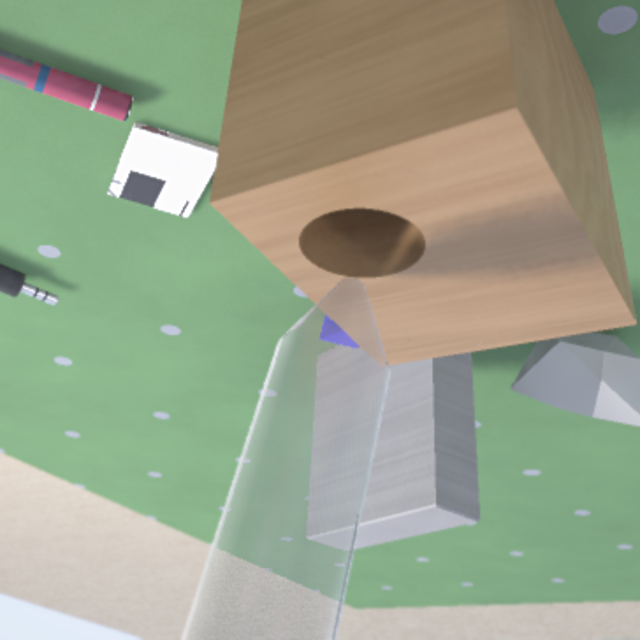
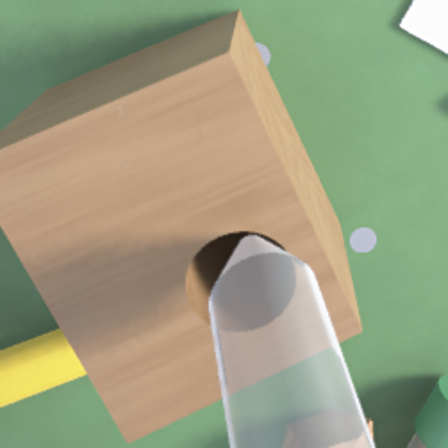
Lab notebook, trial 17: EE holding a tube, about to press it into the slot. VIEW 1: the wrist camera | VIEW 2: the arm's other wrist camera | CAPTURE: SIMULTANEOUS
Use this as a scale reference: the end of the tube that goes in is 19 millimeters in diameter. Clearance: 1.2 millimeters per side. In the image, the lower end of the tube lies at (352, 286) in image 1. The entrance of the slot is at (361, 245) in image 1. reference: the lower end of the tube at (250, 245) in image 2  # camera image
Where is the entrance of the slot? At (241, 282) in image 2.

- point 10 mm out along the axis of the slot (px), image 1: (359, 295)
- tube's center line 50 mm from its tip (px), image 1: (282, 552)
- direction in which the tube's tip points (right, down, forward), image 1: [0.30, -0.68, 0.67]
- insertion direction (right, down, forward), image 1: [0.12, -0.81, 0.58]
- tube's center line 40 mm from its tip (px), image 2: (286, 388)
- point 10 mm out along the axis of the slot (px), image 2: (239, 305)
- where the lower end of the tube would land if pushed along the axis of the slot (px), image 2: (251, 239)
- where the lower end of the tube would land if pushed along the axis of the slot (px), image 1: (353, 272)
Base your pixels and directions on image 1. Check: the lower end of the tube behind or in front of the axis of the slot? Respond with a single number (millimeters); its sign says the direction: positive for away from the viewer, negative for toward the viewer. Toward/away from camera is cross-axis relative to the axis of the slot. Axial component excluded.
9.0
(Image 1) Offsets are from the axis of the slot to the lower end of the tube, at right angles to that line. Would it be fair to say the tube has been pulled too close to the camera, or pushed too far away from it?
pushed
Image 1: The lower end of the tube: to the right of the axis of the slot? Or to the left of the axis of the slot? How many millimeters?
left, 1.3 mm
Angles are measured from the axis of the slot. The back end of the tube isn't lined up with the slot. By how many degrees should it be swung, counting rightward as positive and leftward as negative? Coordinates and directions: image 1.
+10°
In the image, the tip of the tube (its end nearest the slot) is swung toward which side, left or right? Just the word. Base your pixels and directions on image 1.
right
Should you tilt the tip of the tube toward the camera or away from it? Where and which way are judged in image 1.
toward
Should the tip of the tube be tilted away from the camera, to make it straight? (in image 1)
No
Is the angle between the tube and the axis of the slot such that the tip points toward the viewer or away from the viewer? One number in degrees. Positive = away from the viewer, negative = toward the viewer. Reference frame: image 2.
-10
